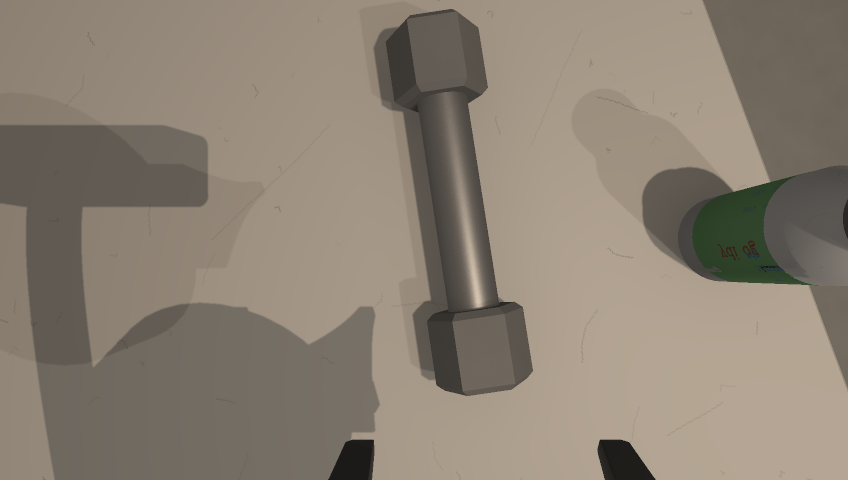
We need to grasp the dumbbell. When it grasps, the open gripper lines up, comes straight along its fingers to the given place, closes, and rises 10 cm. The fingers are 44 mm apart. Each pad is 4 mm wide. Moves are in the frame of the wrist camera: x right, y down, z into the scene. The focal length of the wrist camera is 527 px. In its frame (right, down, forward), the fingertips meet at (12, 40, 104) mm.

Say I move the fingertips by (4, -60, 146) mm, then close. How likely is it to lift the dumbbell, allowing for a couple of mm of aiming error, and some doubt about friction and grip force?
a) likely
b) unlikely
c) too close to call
c

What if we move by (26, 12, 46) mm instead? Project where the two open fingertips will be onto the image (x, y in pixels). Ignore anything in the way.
(481, 424) and (636, 424)

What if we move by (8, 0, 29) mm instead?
(415, 400) and (591, 400)

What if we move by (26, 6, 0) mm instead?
(506, 477) and (732, 477)

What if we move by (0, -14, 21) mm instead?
(382, 350) and (568, 350)

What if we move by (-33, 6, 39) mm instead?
(266, 409) and (428, 409)

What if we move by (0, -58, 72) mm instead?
(394, 186) and (526, 185)

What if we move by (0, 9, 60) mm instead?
(392, 398) and (534, 398)
